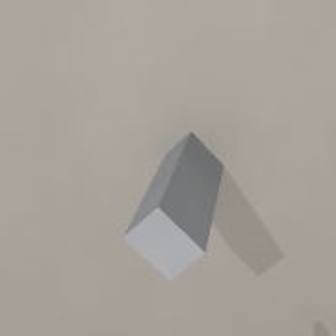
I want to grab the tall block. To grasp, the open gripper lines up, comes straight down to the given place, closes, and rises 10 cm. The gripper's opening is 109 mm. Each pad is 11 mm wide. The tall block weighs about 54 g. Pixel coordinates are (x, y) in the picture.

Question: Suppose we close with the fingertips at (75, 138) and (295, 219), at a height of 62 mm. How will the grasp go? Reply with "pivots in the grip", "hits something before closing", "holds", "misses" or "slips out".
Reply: slips out
